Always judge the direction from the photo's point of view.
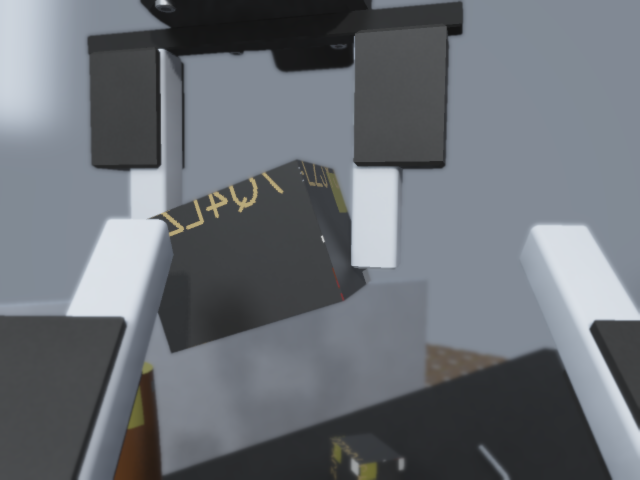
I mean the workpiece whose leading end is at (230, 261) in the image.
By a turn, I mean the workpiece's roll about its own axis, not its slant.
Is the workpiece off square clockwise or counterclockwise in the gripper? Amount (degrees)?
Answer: 20° counterclockwise
